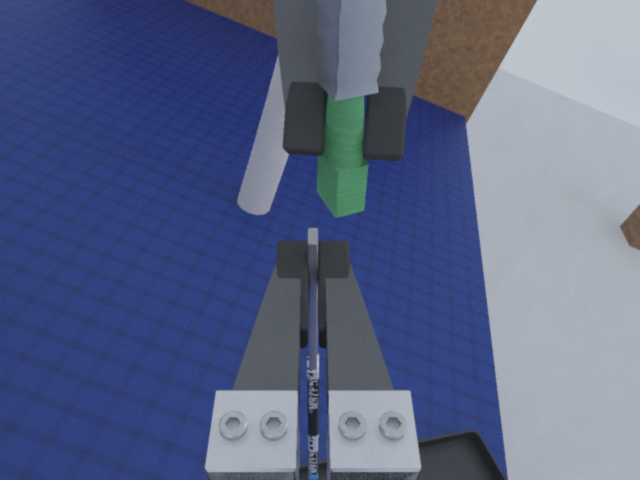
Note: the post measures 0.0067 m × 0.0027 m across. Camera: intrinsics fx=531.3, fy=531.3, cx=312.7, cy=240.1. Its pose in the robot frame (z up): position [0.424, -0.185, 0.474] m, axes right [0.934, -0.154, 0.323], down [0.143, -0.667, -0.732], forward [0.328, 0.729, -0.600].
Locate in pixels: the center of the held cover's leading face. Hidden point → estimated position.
(339, 201)

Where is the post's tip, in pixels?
(313, 236)

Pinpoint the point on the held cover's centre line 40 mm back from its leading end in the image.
(348, 47)

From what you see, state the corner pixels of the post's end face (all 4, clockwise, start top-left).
(308, 228), (318, 228), (318, 244), (308, 244)

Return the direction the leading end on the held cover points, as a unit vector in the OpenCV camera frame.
[-0.01, 0.74, 0.67]

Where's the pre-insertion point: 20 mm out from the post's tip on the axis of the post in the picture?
(313, 175)

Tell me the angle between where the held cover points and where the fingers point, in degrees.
40°

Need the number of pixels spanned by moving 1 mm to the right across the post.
3.7

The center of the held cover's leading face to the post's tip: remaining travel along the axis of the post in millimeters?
11.7 mm

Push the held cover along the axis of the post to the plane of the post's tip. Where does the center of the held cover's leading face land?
(338, 235)

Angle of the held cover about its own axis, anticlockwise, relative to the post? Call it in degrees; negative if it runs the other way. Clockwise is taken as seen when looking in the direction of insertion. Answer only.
23

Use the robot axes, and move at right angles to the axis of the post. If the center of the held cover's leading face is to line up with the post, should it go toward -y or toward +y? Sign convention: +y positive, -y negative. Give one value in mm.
0.7

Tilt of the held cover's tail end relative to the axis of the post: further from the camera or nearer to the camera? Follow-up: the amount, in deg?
0°

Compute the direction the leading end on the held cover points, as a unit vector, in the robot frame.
[0.32, 0.00, -0.95]

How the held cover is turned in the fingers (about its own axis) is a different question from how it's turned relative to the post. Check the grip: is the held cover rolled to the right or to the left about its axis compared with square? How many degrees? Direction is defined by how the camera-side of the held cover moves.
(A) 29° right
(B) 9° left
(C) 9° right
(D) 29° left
A

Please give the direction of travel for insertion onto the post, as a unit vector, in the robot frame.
[0.33, 0.00, -0.95]

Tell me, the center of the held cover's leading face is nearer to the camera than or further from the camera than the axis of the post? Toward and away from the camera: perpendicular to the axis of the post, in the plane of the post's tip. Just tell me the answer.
Further

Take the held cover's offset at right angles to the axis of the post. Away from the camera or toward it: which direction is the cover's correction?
Toward the camera.

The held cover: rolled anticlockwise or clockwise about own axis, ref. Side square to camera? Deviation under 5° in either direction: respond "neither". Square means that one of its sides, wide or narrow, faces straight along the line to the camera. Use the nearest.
Anticlockwise

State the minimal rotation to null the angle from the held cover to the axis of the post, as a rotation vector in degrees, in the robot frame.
[0, -1, 0]
